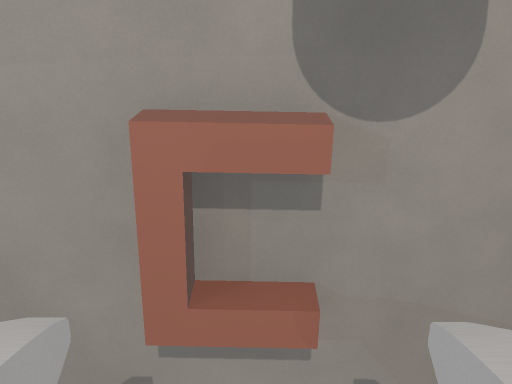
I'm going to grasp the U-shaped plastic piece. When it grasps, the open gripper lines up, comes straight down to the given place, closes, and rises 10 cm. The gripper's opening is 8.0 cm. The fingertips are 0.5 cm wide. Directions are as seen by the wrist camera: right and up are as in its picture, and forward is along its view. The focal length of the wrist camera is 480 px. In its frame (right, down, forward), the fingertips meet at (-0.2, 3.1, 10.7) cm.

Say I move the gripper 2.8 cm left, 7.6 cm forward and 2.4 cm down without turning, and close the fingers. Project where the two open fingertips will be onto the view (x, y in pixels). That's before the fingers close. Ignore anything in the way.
(74, 334) and (284, 337)

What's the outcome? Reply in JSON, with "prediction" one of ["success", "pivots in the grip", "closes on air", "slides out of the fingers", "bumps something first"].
{"prediction": "bumps something first"}
